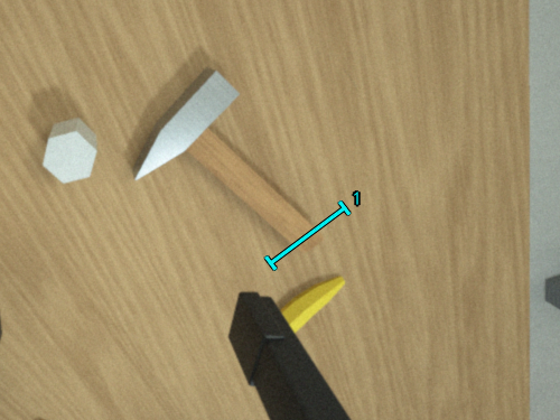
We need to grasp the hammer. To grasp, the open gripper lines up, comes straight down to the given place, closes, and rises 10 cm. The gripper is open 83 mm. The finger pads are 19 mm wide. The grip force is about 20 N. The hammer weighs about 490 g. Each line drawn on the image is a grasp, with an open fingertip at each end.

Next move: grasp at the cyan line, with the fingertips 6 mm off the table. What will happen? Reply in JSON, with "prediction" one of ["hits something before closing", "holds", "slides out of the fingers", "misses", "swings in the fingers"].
{"prediction": "swings in the fingers"}
